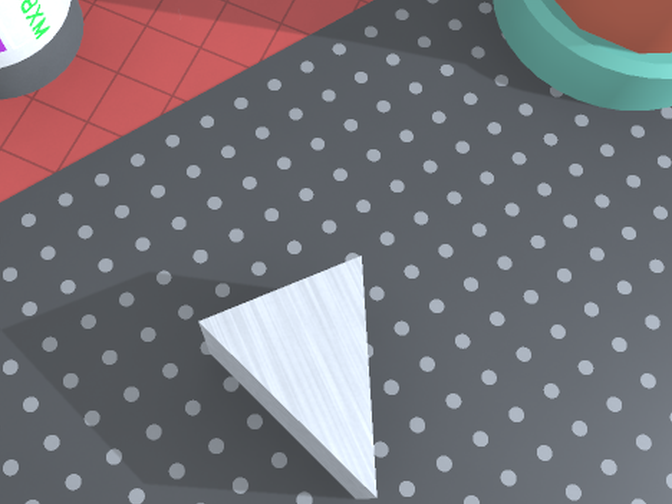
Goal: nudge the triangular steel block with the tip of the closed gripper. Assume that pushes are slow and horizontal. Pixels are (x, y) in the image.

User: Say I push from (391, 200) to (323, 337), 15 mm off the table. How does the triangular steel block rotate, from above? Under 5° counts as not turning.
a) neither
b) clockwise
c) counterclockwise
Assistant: a
